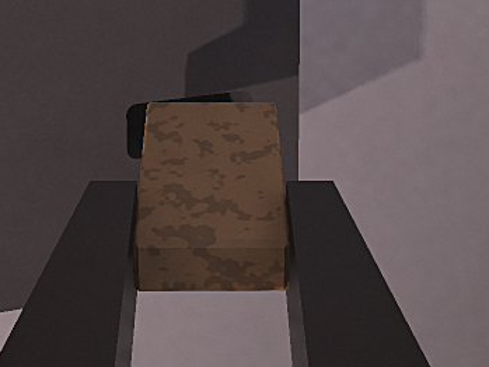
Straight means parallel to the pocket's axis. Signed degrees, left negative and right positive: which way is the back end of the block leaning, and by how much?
-18°

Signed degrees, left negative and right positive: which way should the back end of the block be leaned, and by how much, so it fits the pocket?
+18°

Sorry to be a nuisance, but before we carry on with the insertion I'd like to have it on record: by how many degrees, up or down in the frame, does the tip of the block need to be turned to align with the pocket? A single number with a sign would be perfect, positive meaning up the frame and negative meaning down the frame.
-7°

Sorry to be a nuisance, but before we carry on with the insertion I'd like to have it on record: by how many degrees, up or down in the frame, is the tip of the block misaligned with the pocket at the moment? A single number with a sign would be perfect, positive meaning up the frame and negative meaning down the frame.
+7°

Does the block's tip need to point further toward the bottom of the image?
Yes

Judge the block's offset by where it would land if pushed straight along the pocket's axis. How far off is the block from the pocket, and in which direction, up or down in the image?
5.4 mm up

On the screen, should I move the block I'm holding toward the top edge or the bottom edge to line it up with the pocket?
bottom
